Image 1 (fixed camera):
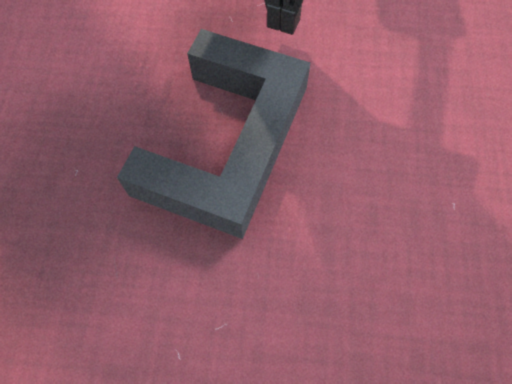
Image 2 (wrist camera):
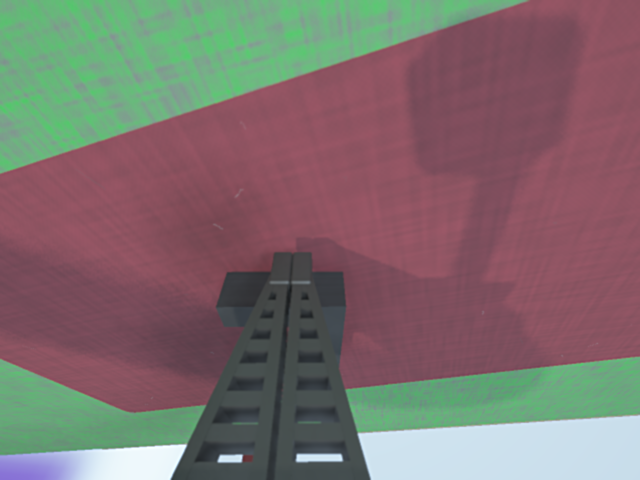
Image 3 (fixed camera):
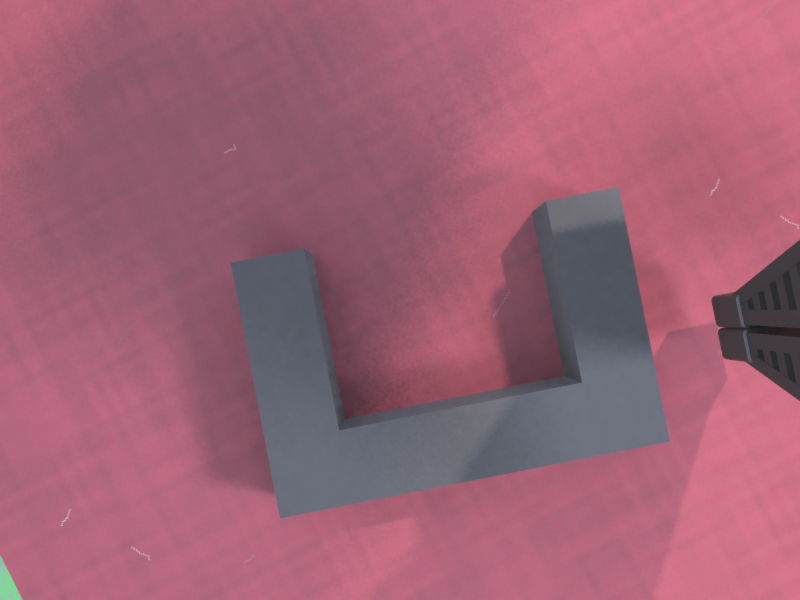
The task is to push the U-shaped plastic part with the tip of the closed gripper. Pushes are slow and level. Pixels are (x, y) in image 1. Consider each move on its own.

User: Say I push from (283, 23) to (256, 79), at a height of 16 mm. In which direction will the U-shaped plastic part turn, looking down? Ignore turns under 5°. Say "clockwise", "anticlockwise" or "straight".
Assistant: straight

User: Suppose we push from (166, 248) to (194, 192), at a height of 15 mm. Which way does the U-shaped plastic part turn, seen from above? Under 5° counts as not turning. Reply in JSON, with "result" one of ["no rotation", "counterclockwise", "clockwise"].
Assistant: {"result": "no rotation"}

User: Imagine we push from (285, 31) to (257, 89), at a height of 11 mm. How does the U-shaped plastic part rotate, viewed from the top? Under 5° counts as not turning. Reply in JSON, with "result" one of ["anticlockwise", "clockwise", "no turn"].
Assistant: {"result": "no turn"}

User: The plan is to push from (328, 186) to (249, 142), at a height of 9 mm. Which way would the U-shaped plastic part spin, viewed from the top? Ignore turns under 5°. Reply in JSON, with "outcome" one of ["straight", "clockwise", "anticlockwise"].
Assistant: {"outcome": "straight"}

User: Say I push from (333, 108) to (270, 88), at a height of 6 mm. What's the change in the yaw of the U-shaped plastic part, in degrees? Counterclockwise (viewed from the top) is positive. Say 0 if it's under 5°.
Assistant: 20

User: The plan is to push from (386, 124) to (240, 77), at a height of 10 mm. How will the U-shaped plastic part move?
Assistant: It slides, and turns counterclockwise by about 35° (seen from above).
